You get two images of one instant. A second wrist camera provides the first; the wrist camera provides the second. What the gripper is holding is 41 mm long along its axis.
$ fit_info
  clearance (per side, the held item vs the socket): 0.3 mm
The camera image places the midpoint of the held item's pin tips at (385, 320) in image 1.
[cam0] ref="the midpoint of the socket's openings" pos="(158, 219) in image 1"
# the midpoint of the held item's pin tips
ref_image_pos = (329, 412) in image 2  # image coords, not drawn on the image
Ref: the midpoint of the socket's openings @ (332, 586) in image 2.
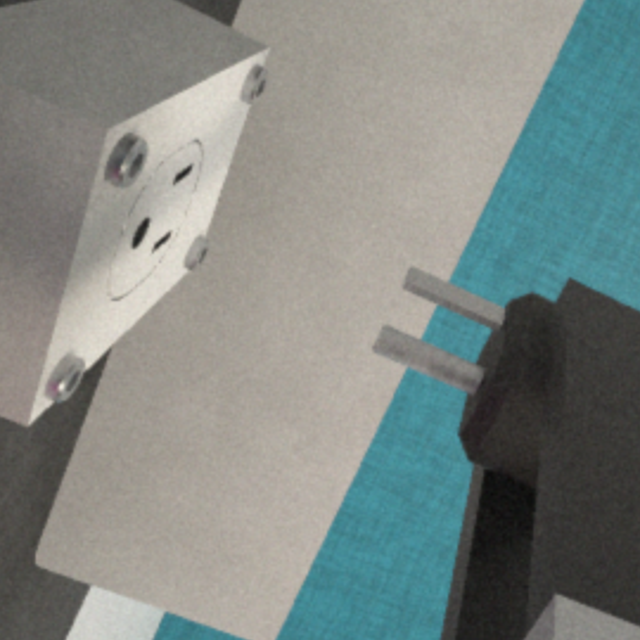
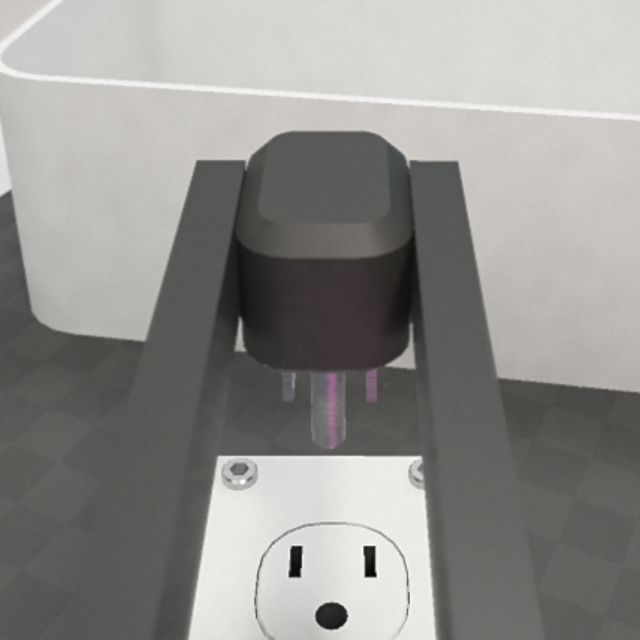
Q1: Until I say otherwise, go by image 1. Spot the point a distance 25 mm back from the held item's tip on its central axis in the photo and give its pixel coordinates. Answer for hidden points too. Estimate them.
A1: (523, 381)
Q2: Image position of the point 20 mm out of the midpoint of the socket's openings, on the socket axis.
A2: (282, 274)
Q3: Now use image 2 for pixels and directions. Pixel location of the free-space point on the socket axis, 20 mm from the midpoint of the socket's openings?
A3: (331, 497)
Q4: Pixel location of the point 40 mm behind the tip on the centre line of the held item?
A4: (325, 180)
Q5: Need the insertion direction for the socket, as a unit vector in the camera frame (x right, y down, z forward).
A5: [0.00, 0.89, 0.46]
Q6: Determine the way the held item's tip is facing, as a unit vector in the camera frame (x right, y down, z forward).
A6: [0.00, 0.89, 0.46]
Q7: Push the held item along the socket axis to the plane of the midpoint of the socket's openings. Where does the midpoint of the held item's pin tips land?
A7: (332, 586)
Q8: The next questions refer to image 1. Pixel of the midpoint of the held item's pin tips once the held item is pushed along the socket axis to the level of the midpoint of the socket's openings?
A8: (158, 219)
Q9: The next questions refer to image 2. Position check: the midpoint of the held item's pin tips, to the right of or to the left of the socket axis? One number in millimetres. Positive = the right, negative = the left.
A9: 0.0
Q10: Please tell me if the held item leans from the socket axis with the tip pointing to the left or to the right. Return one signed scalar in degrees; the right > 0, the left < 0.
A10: 0
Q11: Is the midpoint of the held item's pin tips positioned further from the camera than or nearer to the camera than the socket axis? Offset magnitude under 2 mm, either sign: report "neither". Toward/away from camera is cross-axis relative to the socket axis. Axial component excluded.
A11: neither
